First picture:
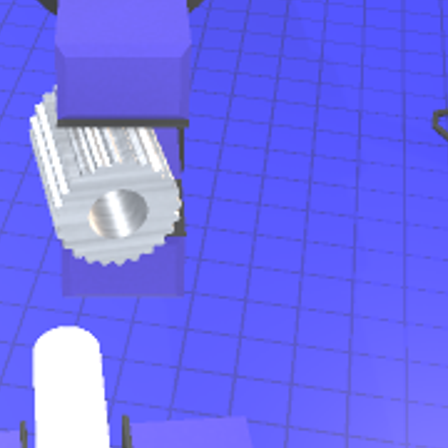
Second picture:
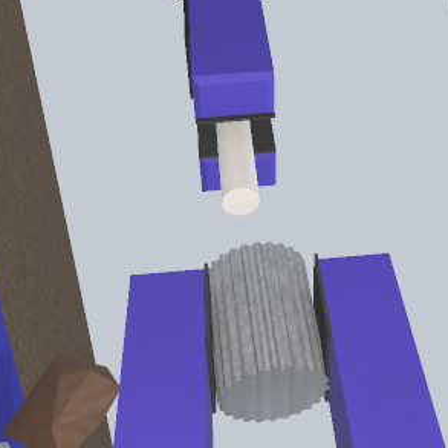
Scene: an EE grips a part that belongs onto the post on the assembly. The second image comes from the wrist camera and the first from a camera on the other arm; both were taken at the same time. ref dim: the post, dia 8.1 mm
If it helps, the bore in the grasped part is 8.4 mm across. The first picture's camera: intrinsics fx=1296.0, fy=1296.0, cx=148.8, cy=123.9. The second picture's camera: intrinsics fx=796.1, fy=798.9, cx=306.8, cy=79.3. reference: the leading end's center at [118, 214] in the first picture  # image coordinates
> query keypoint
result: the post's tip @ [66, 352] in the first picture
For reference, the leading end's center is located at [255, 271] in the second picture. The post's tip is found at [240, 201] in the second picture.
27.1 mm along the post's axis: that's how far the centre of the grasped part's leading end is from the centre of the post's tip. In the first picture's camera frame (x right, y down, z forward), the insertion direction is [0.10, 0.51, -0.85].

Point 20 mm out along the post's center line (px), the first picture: [59, 254]
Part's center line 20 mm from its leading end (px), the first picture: [91, 136]
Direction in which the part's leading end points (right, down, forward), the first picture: [0.22, 0.53, -0.82]
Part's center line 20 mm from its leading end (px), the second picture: [271, 375]
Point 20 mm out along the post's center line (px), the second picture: [248, 273]
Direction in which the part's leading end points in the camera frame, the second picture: [-0.17, -0.67, 0.72]
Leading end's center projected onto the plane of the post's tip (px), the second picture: [244, 171]
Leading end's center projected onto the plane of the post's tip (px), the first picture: [136, 341]

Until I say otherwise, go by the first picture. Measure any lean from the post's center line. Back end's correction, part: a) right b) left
a

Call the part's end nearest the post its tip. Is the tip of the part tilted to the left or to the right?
The tip is tilted to the right.

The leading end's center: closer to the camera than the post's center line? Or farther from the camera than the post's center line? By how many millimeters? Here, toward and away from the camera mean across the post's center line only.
Closer, 0.5 mm
